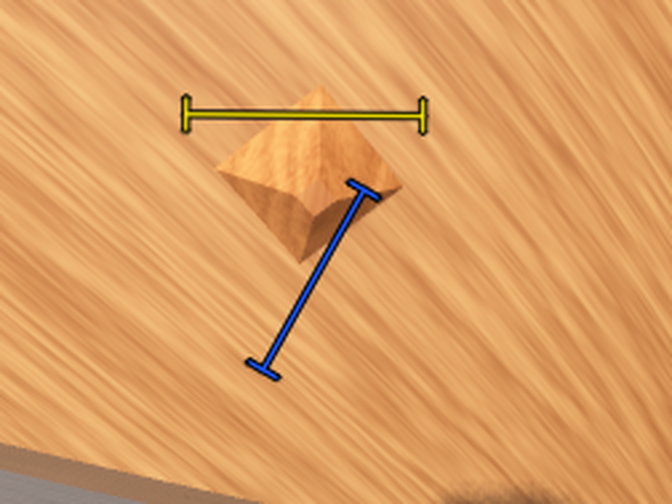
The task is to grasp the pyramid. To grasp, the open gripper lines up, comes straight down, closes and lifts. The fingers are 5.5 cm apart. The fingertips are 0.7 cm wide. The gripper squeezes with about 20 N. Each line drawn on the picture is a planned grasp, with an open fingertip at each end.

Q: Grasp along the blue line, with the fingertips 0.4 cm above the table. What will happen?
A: A finger hits the pyramid on the way in.
